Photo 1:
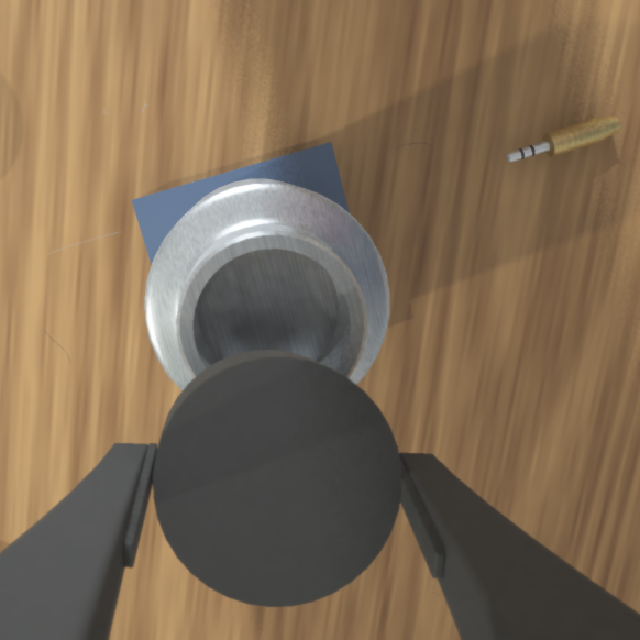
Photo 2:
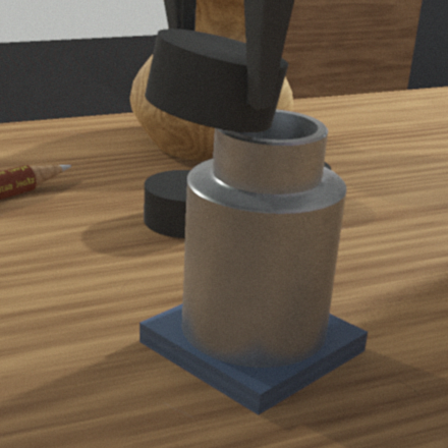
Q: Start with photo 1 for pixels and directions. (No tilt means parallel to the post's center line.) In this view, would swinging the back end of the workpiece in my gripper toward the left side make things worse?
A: No

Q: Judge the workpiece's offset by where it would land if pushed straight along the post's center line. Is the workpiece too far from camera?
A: Yes

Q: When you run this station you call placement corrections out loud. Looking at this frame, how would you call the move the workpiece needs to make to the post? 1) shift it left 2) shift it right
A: 2

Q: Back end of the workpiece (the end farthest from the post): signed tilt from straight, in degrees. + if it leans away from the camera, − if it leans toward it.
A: -10°
